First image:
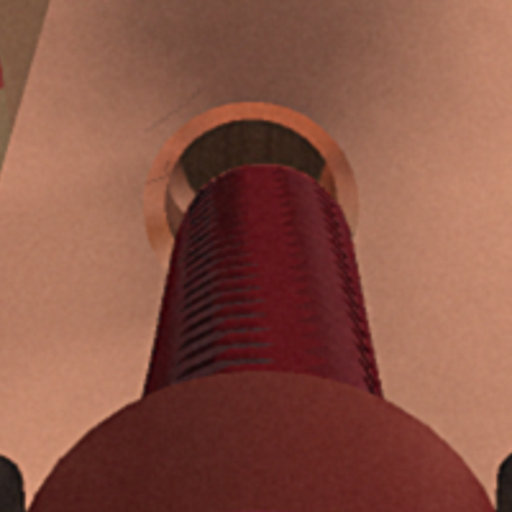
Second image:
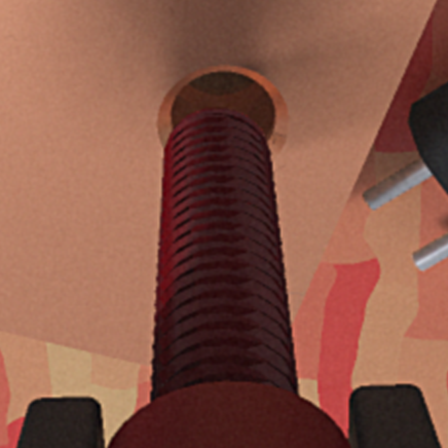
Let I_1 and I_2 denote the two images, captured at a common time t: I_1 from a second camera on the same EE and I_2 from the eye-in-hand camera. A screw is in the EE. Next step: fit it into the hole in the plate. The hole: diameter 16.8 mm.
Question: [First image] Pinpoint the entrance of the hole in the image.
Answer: (251, 209)
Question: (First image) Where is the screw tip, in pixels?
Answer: (263, 246)
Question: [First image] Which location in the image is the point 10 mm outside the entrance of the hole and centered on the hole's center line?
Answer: (250, 239)
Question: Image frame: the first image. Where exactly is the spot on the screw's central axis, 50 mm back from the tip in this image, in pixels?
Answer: (261, 505)
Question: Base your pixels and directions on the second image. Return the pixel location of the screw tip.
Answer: (216, 151)
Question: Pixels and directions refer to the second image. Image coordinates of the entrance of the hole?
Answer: (223, 124)
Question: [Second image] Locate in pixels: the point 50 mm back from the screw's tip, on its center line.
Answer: (225, 401)
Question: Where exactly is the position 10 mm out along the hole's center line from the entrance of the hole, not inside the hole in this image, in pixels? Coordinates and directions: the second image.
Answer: (224, 158)
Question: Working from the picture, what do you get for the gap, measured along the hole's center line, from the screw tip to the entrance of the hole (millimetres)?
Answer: 9.4 mm
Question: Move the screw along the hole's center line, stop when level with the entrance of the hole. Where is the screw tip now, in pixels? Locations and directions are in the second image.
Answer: (216, 120)
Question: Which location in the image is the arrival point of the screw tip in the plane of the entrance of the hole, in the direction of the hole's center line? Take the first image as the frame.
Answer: (263, 217)
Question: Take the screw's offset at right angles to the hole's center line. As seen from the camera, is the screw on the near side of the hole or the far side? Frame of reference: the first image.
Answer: far
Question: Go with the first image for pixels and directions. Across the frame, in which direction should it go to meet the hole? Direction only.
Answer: left
